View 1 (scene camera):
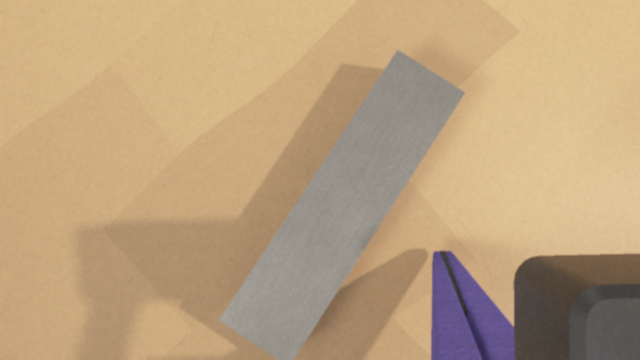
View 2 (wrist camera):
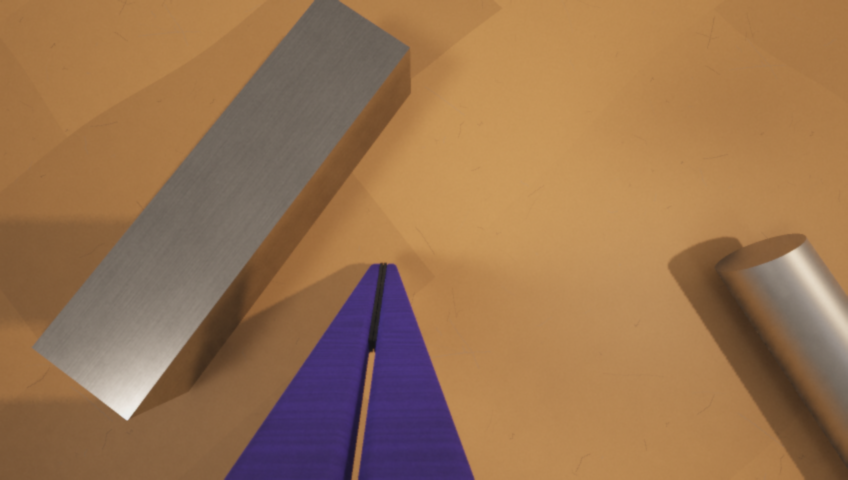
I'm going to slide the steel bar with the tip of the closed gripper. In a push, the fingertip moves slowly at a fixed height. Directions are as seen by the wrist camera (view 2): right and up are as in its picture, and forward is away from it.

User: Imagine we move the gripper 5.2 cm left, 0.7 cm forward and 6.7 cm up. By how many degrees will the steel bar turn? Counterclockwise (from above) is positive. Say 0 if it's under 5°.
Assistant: 41
